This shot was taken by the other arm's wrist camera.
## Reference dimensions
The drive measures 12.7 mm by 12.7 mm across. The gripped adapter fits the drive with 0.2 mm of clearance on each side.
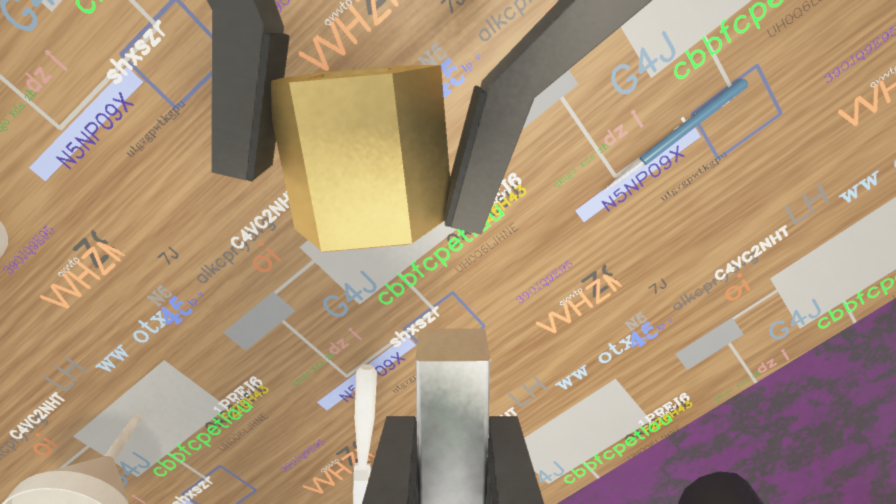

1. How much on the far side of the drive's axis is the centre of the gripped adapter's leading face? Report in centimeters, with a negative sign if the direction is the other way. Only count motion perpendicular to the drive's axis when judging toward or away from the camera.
1.53
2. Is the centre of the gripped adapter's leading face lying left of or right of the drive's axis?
left
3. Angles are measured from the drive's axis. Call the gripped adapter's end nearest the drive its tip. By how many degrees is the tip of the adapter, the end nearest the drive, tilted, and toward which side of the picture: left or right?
5.0° to the right
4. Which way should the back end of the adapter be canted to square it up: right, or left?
It should be canted right.
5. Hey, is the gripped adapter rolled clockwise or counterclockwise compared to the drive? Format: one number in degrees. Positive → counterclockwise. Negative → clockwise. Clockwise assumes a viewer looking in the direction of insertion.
1.8
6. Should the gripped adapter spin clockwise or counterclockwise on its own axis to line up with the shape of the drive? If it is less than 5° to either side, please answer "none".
none
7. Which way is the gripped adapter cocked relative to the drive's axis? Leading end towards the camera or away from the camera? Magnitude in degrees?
5.5° away
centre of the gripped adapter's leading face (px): (374, 223)
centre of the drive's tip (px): (452, 343)
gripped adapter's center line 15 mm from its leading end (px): (363, 146)
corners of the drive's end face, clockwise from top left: (418, 328), (485, 328), (490, 361), (415, 361)
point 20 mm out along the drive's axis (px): (452, 236)
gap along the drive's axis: 1.89 cm
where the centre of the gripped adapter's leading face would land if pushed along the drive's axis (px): (378, 312)
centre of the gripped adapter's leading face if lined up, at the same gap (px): (452, 242)
